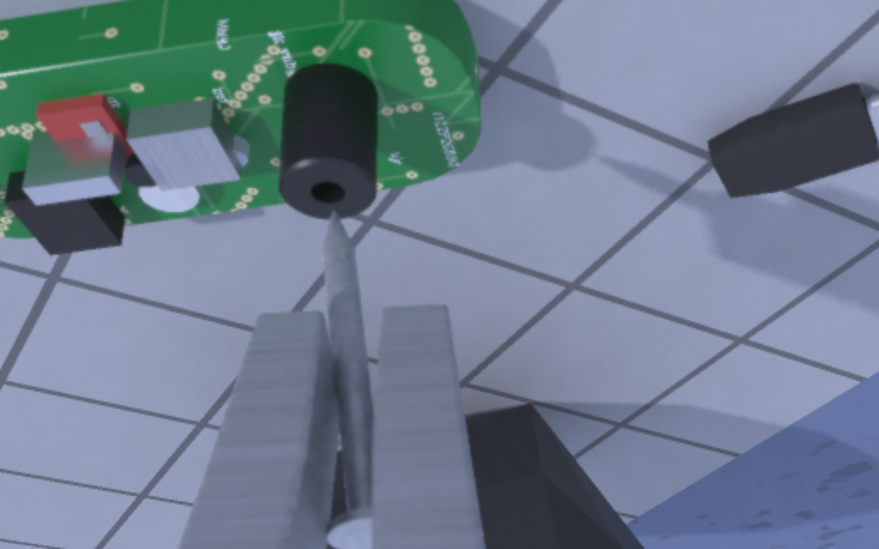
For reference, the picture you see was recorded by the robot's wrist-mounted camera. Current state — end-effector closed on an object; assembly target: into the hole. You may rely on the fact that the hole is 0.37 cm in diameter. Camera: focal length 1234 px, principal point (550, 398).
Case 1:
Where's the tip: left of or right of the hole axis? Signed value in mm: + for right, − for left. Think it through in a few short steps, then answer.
Tip at (334, 212), hole at (328, 192)
Gap along the axis ≈ 3.5 mm
Pushed straight in, it lands at (335, 186)
Its miss has a component of 6.9 px right
Scale that way ≈ 9.48 px/mm
Offset = 6.9 / 9.48 = 0.7 mm
=> 0.7

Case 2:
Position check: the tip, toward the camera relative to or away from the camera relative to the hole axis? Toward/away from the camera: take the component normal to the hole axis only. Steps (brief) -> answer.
Tip at (334, 212), hole at (328, 192)
Gap along the axis ≈ 3.5 mm
Pushed straight in, it lands at (335, 186)
Its miss has a component of 6.2 px toward the camera
Scale that way ≈ 5.86 px/mm
Offset = 6.2 / 5.86 = 1.1 mm
=> toward

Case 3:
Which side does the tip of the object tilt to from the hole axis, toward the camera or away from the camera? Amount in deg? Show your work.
If it were straight, the object would be seen about 53° from end-on
It's seen about 51° from end-on
Its back end leans 53 - 51 = 2° toward the camera, so its tip points away from the camera
=> away, 2°

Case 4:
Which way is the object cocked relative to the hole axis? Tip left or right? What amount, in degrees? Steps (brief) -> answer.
Tip at (334, 212)
30 mm back along its center line: (361, 464)
If it were straight, that would be at (326, 469)
The difference has a component of 34.1 px right
At about 10.79 px/mm, that's 34.1 / 10.79 = 3.2 mm
Its back end leans asin(3.2 / 30) = 6° that way, so its tip points left
=> left, 6°

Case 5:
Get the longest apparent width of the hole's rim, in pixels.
35 px

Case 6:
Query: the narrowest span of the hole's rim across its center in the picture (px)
22 px

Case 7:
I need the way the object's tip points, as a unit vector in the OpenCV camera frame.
[-0.17, -0.86, 0.48]

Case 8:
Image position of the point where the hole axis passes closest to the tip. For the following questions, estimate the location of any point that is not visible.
(327, 218)
